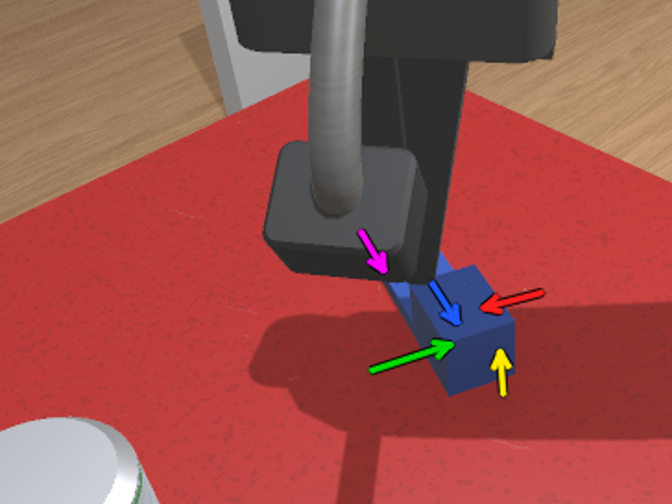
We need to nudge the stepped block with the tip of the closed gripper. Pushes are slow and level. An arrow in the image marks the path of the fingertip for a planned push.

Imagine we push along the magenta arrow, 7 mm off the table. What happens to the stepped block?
It slides along with almost no turn.
